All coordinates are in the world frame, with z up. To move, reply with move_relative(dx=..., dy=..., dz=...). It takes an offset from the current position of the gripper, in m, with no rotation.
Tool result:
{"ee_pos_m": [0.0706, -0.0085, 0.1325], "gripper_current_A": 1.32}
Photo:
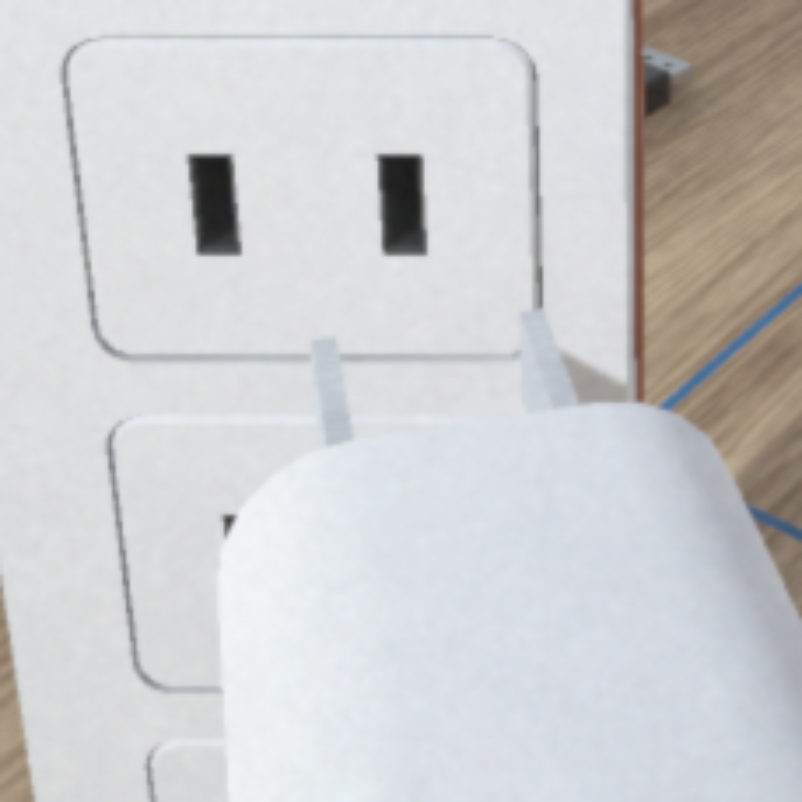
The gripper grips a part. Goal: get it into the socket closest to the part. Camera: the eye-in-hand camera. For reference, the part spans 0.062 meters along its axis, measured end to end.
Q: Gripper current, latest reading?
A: 1.32 A
